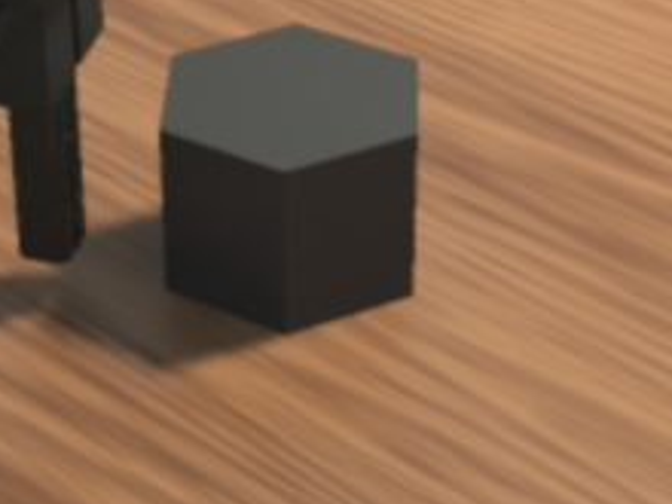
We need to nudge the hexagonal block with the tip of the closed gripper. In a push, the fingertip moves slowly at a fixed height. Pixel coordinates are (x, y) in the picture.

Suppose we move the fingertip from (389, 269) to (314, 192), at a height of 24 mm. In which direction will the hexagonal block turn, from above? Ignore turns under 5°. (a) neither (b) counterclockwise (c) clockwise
a
